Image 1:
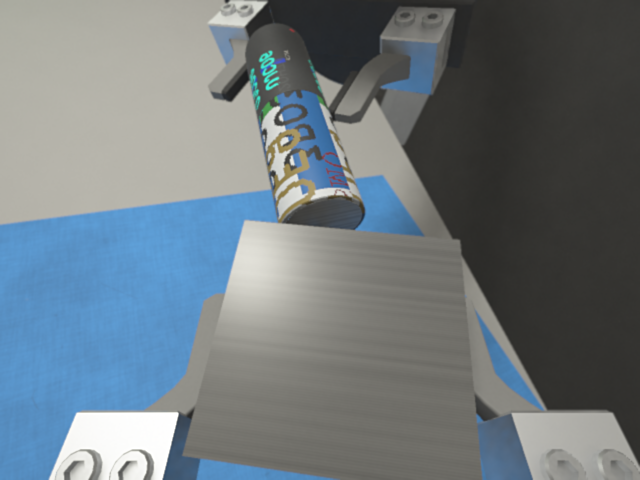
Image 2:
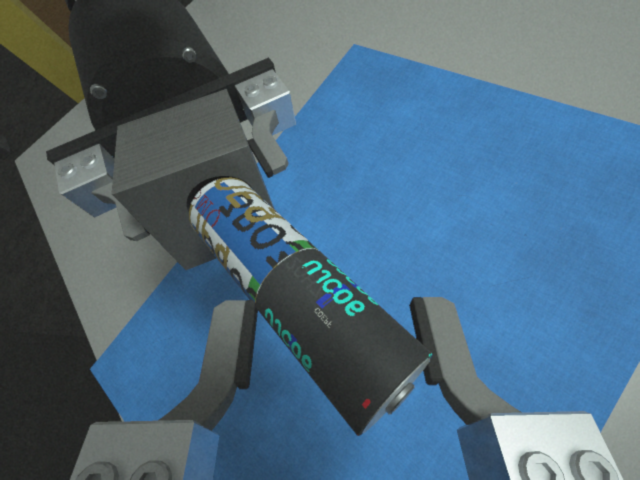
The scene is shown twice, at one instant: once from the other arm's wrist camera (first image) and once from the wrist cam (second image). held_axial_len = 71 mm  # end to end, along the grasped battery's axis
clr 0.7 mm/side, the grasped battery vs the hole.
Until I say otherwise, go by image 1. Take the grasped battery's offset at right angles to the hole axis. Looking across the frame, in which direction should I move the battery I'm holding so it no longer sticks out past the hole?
To the right.

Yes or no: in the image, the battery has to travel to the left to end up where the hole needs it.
No

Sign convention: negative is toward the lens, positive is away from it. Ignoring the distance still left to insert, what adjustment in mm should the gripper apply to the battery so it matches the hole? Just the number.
5

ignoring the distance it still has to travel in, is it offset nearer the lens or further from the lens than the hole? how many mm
nearer the lens, 5 mm

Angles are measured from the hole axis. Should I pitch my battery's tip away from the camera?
Yes.

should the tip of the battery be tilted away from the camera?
yes

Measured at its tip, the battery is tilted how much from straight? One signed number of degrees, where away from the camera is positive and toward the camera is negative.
-3°

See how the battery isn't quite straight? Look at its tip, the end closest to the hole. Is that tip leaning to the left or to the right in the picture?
Right

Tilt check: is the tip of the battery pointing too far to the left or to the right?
right
